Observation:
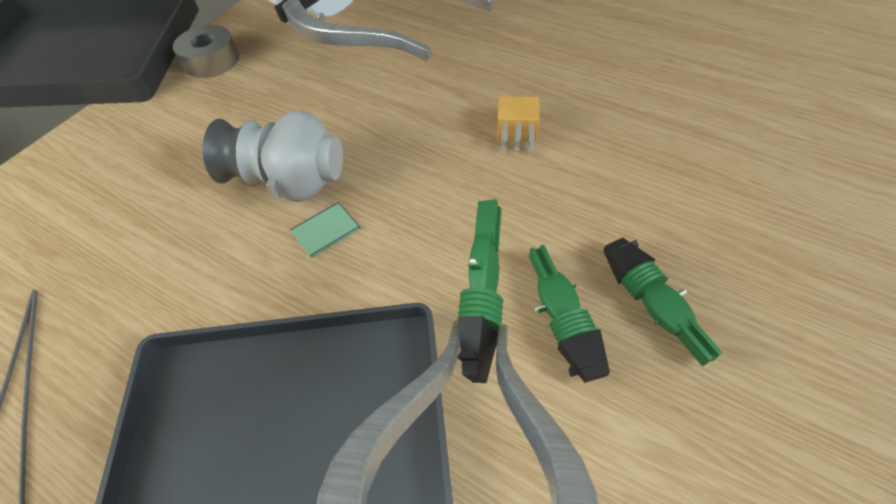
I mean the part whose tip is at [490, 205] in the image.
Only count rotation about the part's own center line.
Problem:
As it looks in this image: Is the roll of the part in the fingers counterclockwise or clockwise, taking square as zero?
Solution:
counterclockwise
